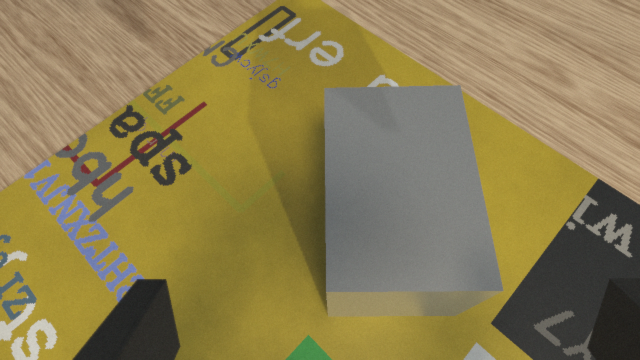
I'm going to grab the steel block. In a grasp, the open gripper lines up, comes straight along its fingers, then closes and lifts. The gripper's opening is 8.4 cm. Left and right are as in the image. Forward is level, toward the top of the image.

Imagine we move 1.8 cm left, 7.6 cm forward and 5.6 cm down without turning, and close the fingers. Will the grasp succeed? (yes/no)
no
